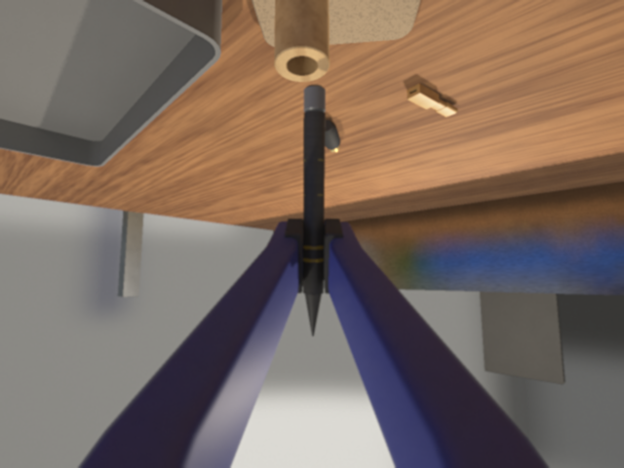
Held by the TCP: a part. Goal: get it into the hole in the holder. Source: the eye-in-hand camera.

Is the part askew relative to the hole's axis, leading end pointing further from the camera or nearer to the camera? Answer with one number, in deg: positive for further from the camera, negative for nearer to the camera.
-12.1
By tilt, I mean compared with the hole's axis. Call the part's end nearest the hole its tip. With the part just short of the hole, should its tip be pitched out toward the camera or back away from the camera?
Back away from the camera
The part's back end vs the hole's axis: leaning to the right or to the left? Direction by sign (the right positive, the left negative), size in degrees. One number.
-0.5
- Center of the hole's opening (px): (302, 66)
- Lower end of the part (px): (314, 87)
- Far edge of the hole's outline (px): (302, 75)
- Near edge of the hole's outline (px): (301, 55)
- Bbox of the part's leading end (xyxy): [306, 84, 323, 90]
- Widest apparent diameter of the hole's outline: 32 px
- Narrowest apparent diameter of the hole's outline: 20 px
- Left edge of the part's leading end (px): (306, 87)
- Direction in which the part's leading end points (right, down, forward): [0.00, -1.00, -0.09]
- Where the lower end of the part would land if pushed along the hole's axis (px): (314, 63)
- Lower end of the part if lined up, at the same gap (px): (302, 90)
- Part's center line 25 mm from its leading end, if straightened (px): (315, 153)
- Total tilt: 12.1°
